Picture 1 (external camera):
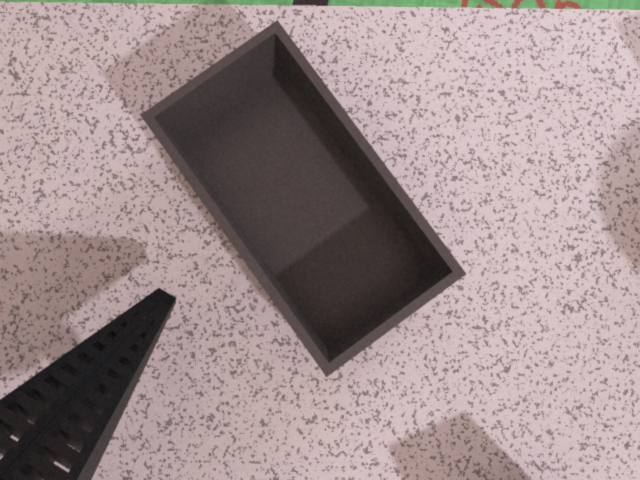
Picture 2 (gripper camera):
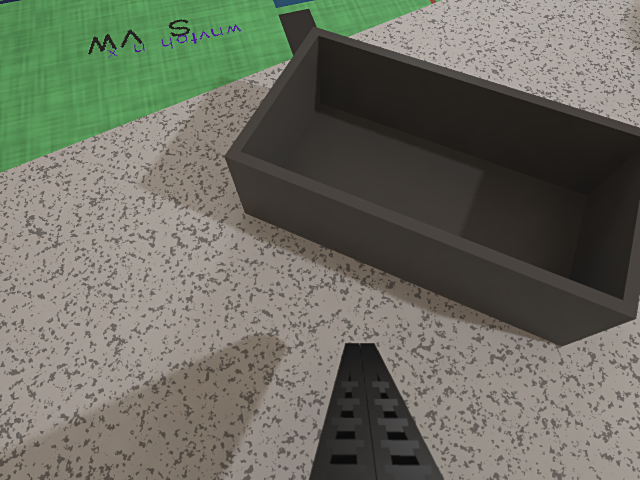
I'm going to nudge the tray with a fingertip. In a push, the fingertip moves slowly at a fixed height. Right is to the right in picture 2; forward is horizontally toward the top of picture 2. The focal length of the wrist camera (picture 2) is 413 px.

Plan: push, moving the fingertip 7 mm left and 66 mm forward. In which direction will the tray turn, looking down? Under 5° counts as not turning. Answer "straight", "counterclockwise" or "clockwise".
clockwise

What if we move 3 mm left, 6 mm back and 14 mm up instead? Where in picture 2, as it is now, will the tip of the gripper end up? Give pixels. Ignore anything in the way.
(353, 362)

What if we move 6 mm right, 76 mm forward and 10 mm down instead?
(365, 160)

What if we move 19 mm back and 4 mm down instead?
(361, 417)

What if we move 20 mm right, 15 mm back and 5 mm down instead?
(429, 402)

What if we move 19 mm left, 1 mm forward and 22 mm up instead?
(290, 328)

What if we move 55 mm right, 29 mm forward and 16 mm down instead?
(503, 276)
